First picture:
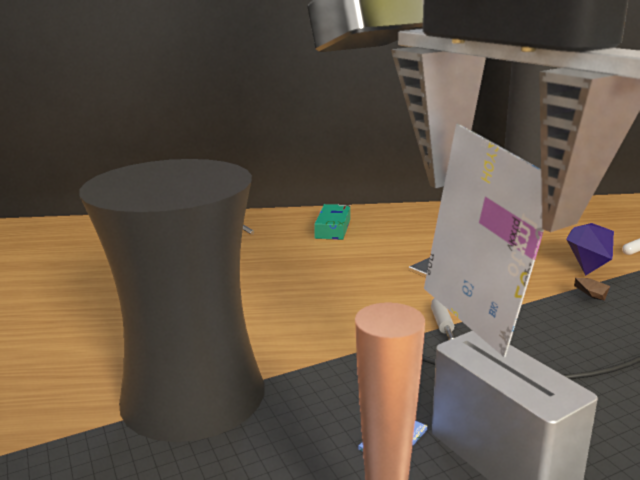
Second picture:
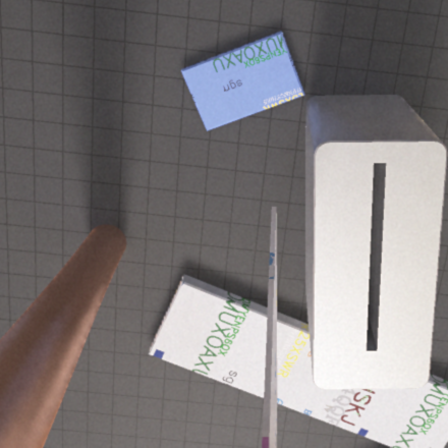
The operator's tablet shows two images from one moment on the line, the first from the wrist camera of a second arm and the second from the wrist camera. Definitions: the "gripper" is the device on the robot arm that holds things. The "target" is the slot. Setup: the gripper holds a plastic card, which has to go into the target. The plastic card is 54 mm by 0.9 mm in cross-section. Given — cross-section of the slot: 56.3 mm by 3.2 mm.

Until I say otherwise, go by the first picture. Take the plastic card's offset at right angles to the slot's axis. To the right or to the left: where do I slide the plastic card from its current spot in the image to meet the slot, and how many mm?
To the right, 21.8 mm
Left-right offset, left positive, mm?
21.8 mm
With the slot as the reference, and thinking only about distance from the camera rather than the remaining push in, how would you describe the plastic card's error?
Closer to the camera than the target
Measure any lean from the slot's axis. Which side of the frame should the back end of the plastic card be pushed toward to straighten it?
Left
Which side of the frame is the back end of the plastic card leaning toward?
Right
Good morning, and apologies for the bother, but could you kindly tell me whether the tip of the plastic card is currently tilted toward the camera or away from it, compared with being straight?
Away
